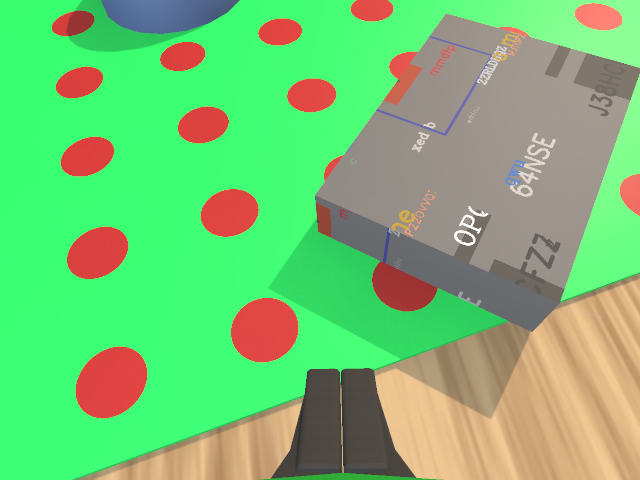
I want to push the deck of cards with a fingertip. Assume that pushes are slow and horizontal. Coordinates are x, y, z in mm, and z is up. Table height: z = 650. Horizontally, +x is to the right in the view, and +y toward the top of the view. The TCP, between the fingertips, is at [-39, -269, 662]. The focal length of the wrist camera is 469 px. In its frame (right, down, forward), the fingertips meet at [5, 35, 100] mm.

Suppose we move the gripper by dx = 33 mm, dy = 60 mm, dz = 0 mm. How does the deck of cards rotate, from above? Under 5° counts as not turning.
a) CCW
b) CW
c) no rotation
c

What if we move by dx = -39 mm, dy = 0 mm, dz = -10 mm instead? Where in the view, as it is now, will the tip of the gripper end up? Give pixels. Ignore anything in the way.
[173, 414]
